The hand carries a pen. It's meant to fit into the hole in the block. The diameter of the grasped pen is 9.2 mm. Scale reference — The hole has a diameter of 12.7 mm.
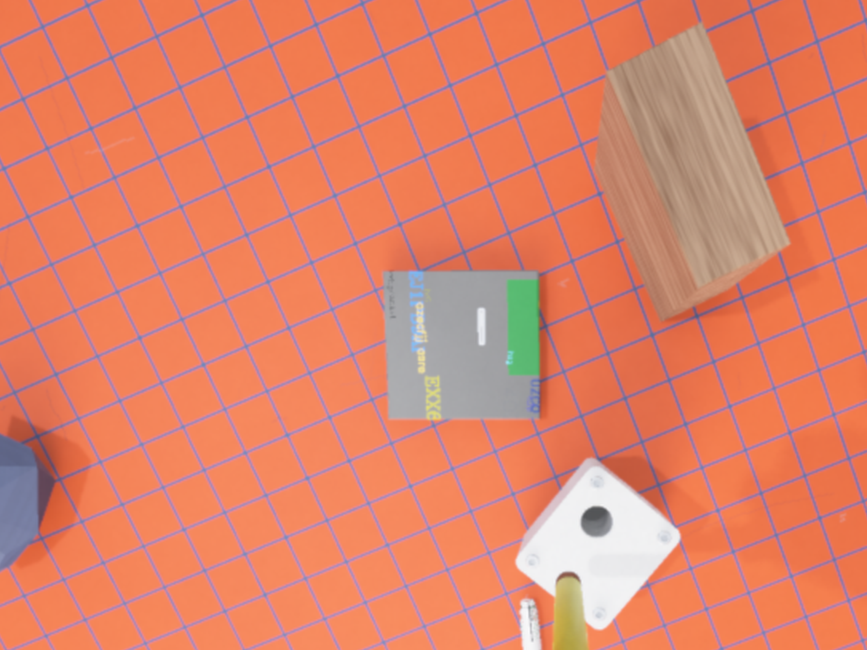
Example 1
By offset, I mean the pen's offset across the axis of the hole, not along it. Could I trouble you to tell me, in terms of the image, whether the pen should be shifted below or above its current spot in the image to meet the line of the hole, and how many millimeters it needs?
Above, 17.2 mm

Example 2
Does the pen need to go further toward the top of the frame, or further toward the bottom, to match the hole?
Further toward the top

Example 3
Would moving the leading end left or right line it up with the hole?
Right

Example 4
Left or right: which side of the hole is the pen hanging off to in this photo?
left

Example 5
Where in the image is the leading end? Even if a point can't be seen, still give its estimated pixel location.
(568, 582)

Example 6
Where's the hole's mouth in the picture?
(596, 521)

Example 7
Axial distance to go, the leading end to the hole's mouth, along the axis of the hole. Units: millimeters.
Hard to tell from nearly end-on: probably 6 to 35 mm. A look from the side would settle it.

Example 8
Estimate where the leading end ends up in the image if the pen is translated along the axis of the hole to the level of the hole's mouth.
(567, 565)
